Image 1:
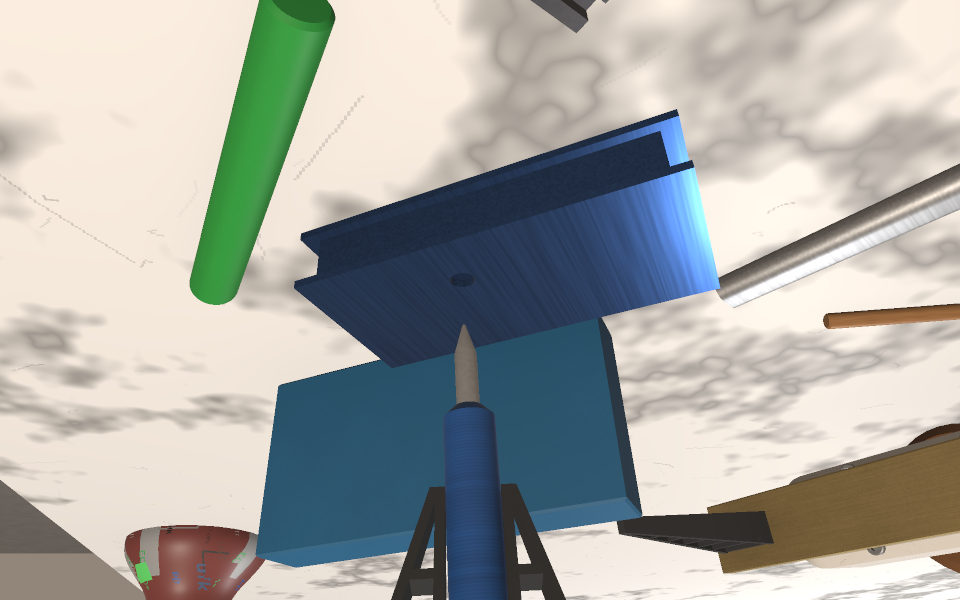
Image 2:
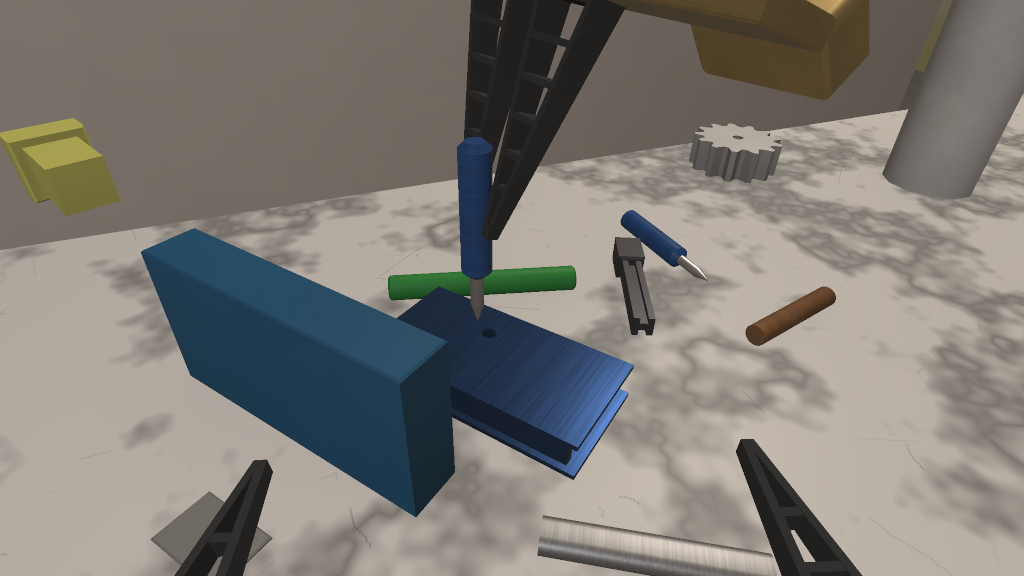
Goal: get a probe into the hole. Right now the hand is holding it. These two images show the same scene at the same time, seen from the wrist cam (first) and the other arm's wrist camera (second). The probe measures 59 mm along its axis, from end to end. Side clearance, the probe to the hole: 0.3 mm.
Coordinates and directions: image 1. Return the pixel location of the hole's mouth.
(462, 280)

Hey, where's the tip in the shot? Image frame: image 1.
(463, 325)

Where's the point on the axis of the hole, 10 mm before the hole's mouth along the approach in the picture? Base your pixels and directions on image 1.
(464, 324)

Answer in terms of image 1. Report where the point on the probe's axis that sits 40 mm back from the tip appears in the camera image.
(475, 539)

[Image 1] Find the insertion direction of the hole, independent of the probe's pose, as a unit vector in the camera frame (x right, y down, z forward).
[-0.04, -0.84, 0.54]

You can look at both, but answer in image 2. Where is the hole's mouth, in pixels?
(489, 333)

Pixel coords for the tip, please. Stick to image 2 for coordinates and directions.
(477, 318)

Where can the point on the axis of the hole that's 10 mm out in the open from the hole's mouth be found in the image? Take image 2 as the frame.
(489, 308)

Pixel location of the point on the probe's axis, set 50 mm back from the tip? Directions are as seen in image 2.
(475, 173)

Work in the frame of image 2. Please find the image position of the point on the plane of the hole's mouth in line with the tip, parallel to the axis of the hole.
(478, 337)

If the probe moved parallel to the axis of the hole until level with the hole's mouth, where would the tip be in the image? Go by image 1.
(462, 292)

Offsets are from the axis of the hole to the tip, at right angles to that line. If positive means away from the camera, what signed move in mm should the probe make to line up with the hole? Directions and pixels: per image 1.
-4.2 mm

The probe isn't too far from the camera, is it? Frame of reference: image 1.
Yes, it is.

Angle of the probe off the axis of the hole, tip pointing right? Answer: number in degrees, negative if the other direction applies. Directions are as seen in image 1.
-1

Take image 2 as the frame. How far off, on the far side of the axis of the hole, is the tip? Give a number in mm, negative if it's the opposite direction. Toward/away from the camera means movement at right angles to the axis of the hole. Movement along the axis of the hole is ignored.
-2.2

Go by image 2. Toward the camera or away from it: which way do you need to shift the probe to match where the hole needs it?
Away
